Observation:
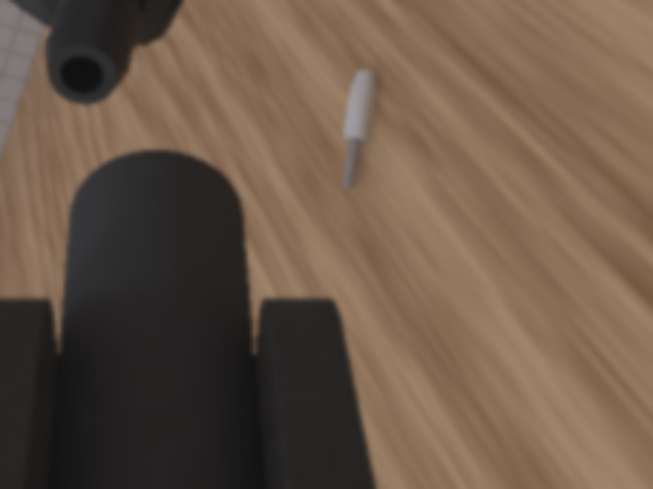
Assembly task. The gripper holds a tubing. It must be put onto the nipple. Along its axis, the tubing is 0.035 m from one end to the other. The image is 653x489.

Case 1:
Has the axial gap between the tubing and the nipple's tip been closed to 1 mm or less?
no
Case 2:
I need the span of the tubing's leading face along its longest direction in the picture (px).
174 px
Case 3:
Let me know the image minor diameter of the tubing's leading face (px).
137 px
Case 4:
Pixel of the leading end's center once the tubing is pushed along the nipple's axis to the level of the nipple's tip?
[182, 77]
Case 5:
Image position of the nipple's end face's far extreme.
[76, 103]
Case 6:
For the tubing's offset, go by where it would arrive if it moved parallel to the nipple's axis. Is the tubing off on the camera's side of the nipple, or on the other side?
the camera's side
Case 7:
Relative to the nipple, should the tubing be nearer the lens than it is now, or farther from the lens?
Farther
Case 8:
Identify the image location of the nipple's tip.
[82, 75]
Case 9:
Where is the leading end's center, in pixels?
[156, 218]
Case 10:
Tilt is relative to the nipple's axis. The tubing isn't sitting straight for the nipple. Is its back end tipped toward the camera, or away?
Toward
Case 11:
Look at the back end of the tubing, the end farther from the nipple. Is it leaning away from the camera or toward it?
Toward it
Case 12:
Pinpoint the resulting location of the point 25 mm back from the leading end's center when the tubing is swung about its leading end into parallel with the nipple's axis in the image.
[113, 456]
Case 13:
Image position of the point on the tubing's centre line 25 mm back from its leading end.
[156, 455]
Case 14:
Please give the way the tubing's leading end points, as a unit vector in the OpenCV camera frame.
[-0.01, -0.60, 0.80]
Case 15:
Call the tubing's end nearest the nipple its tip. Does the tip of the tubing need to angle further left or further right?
Further right
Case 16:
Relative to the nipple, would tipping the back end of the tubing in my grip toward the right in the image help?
No
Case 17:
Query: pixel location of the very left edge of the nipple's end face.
[47, 67]
